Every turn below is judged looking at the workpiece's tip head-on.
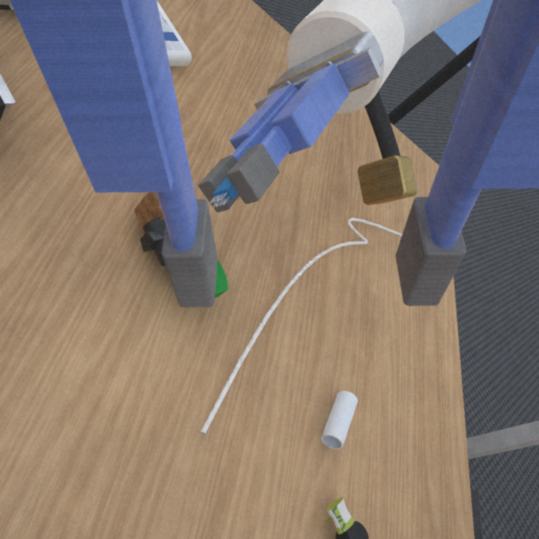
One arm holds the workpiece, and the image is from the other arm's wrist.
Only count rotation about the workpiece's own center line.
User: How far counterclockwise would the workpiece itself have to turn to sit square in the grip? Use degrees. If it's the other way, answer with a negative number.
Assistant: +1
